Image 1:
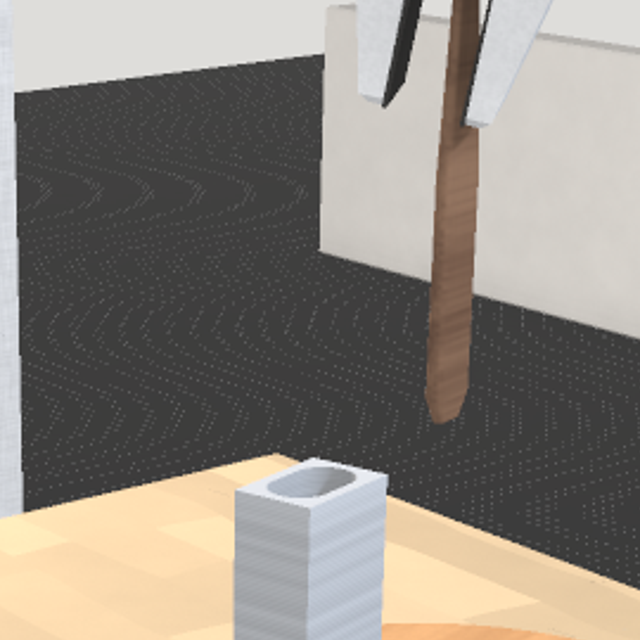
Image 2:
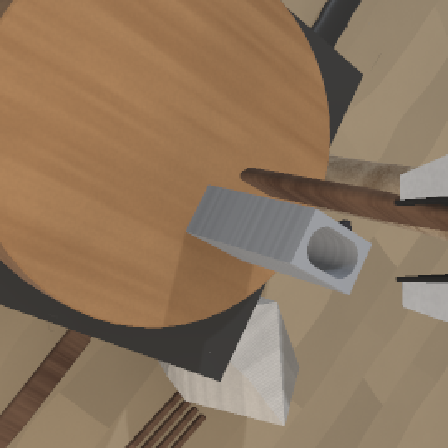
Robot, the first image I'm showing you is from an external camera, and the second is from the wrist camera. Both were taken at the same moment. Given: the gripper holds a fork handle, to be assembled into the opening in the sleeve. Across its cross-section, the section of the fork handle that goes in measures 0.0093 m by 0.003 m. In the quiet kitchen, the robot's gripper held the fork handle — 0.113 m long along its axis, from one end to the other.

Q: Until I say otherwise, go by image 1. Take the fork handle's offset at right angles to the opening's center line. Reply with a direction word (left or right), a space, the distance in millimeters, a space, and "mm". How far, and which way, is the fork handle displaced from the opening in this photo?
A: right 19.5 mm
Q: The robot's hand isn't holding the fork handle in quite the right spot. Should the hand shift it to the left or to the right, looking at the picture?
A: It should shift it to the left.
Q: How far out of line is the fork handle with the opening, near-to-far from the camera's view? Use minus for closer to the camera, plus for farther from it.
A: +23.2 mm
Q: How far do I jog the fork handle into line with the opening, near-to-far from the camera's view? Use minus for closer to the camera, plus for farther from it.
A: -23.2 mm
